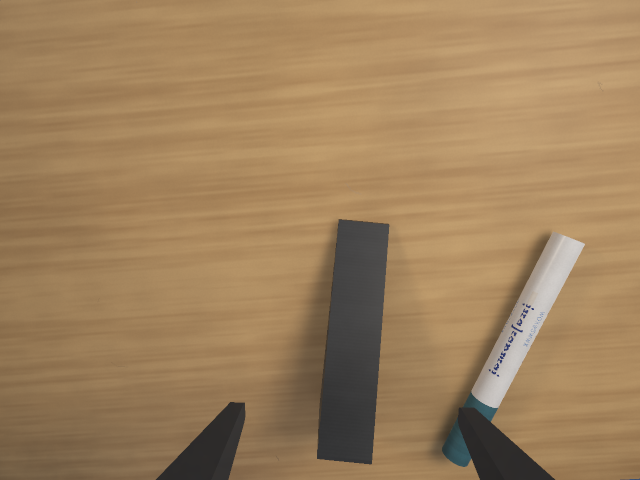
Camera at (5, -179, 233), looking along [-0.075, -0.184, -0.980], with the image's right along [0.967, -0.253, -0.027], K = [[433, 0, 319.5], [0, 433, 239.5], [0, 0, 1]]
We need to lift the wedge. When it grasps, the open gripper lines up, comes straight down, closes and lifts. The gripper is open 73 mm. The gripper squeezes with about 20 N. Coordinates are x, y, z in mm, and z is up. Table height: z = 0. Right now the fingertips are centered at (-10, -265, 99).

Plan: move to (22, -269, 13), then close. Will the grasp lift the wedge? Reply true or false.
false
